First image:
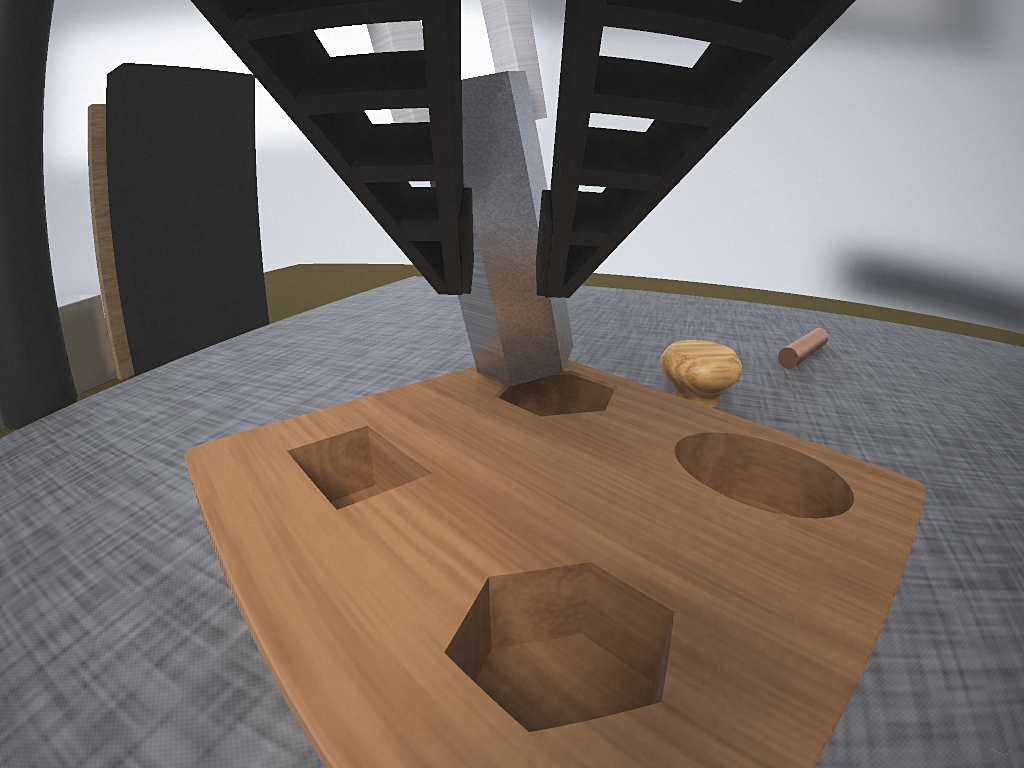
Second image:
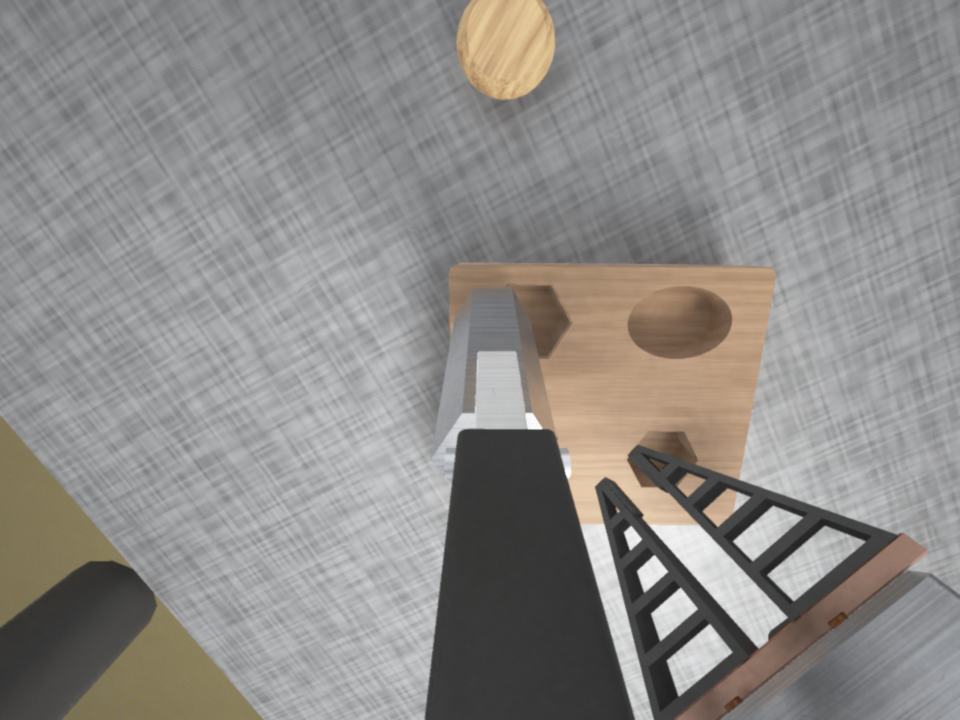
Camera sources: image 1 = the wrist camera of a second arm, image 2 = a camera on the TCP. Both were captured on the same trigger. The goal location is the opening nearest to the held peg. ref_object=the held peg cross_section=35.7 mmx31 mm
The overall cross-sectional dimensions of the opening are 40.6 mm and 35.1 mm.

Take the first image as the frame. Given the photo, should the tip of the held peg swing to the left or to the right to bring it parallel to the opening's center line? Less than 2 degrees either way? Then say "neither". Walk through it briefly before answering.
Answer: Tip at [525, 359]
50 mm back along its center line: [497, 222]
If it were straight, that would be at [526, 216]
The difference has a component of 26.8 px to the left
At about 3.09 px/mm, that's 26.8 / 3.09 = 8.7 mm
Its back end leans asin(8.7 / 50) = 10° that way, so its tip points to the right
=> Left
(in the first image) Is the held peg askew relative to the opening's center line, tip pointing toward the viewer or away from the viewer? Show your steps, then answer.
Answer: If it were straight, the held peg would be seen about 72° from end-on
It's seen about 62° from end-on
Its back end leans 72 - 62 = 10° toward the viewer, so its tip points away from the viewer
=> Away
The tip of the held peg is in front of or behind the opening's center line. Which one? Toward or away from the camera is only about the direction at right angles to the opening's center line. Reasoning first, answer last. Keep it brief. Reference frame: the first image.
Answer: Tip at [525, 359], opening at [557, 390]
Gap along the axis ≈ 6.2 mm
Pushed straight in, it lands at [525, 375]
Its miss has a component of 14.9 px away from the viewer
Scale that way ≈ 1.03 px/mm
Offset = 14.9 / 1.03 = 14.5 mm
=> Behind
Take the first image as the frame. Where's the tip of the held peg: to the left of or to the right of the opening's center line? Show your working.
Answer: Tip at [525, 359], opening at [557, 390]
Gap along the axis ≈ 6.2 mm
Pushed straight in, it lands at [525, 375]
Its miss has a component of 32.3 px to the left
Scale that way ≈ 2.9 px/mm
Offset = 32.3 / 2.9 = 11.1 mm
=> Left
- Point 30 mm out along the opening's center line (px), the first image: [560, 302]
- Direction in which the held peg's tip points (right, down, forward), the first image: [0.19, 0.84, 0.51]
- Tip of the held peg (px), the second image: [492, 318]
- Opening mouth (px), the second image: [529, 321]
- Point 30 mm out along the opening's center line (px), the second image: [535, 333]
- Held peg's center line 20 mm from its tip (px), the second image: [492, 337]
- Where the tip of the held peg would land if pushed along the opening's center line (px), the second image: [491, 317]
